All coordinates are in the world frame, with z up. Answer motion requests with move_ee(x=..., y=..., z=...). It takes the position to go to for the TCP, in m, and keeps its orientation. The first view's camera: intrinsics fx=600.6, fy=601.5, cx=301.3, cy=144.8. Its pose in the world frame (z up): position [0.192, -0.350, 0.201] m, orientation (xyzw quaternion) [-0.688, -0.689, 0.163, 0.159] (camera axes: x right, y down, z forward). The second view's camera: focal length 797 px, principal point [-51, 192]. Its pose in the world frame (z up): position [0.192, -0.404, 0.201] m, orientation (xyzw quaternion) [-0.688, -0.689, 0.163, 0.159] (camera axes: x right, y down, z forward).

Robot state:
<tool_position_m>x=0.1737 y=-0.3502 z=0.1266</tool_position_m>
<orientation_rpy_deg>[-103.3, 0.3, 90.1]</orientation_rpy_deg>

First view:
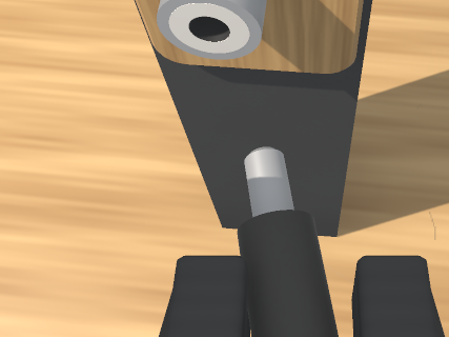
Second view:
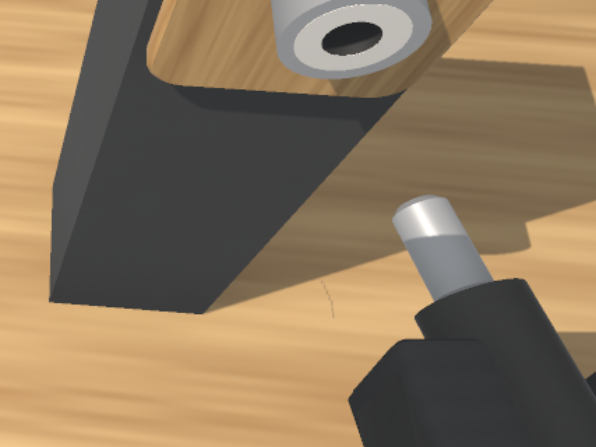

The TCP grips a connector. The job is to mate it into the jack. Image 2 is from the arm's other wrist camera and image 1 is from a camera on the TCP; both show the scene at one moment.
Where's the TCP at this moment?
x=0.1737 y=-0.3502 z=0.1266
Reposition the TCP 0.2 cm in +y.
move_ee(x=0.1737, y=-0.3482, z=0.1266)
